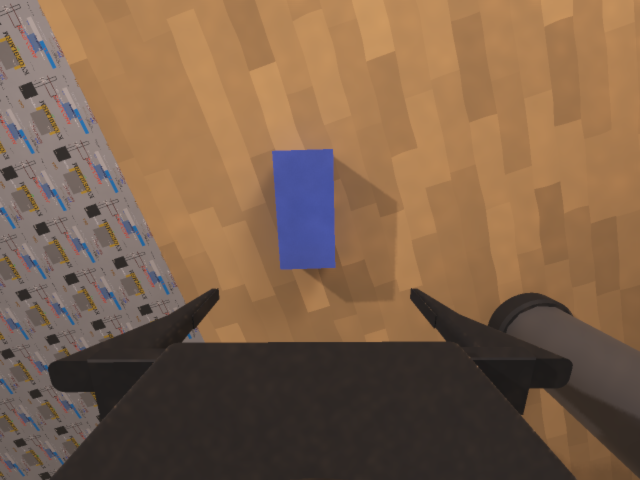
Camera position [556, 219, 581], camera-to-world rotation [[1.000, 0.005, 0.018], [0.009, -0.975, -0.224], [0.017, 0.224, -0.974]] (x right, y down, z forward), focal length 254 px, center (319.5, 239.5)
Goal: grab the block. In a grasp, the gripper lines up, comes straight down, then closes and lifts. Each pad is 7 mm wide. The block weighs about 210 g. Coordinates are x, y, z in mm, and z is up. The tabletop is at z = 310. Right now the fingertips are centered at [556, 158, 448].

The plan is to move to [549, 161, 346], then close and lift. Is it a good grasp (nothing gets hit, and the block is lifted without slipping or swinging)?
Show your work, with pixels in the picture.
Open fingertips: [250, 243] and [364, 244]
Their height above the table: 36 mm
Way in: clear.
The fingers overlap it by 6 mm from their tips.
Width at the pads: 52 mm
Once gripped, the pads press on it head-on.
Weight: about 210 g
Center of mass: [306, 209], 31 mm horizontally from the middle of where it's gripped
The pads can hold that.
Answer: Yes.

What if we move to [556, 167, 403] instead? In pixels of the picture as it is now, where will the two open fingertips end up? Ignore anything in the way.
[241, 254] and [388, 255]

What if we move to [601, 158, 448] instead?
[299, 293] and [488, 293]

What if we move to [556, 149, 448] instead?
[220, 308] and [408, 307]

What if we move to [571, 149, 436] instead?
[250, 297] and [424, 297]

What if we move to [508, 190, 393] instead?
[176, 220] and [322, 221]

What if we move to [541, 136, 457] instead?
[188, 337] and [385, 336]

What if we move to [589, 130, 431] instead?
[283, 321] and [446, 321]
